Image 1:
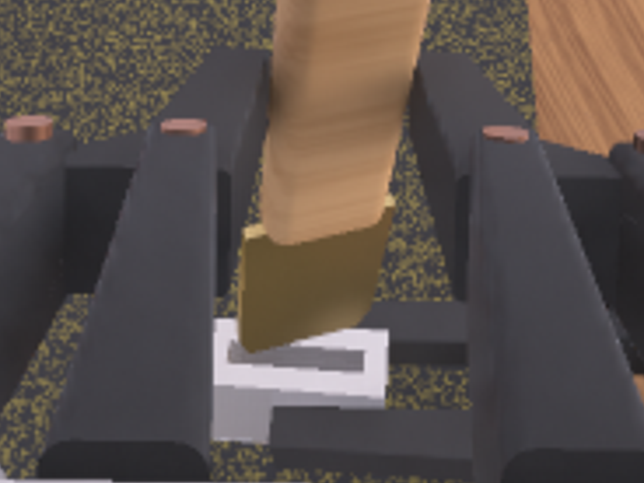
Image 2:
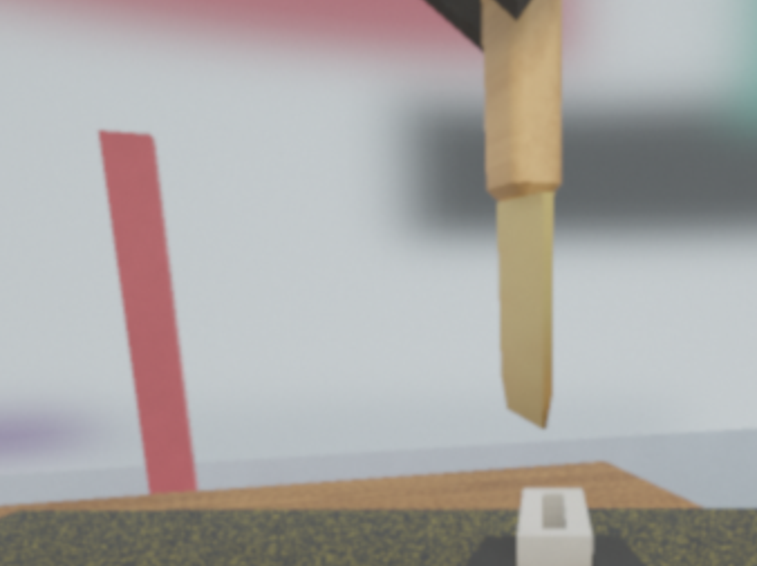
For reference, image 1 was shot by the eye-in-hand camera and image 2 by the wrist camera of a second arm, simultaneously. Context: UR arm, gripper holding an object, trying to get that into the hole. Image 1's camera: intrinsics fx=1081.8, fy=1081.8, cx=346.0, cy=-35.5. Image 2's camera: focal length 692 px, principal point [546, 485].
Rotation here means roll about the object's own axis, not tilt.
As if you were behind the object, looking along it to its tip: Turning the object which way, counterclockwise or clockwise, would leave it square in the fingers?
Clockwise
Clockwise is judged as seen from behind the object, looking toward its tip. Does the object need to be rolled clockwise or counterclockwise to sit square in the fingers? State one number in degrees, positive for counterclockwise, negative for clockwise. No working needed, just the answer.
-18.4
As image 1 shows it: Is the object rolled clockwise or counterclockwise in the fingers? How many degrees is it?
18.4 degrees counterclockwise
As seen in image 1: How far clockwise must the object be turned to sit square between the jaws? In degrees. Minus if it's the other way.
18.4
